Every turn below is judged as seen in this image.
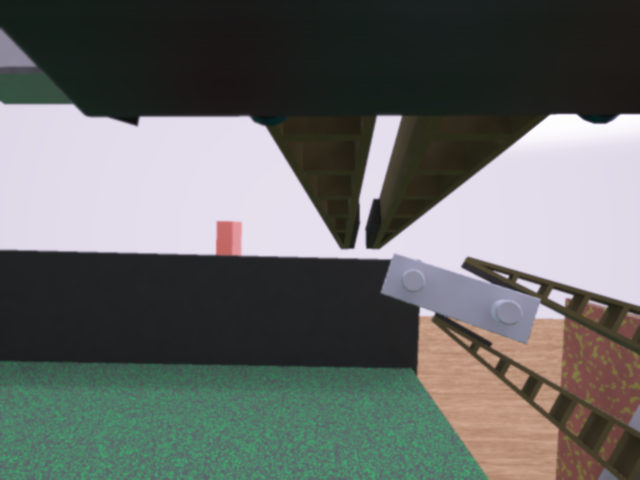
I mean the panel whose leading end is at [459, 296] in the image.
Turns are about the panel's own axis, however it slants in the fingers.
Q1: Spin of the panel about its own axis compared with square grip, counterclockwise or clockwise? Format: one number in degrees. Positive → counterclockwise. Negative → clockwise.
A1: 10.7
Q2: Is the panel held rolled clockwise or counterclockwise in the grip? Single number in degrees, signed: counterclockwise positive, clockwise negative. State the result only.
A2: 10.7
